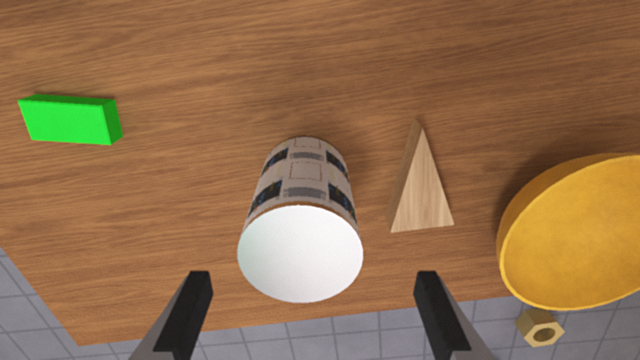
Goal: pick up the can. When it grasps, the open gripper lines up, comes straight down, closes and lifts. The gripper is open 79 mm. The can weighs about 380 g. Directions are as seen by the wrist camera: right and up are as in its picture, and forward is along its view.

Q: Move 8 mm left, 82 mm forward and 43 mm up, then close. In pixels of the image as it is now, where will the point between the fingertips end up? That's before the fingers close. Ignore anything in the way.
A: (304, 175)

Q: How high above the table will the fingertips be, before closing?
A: 73 mm

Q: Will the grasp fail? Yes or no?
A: Yes
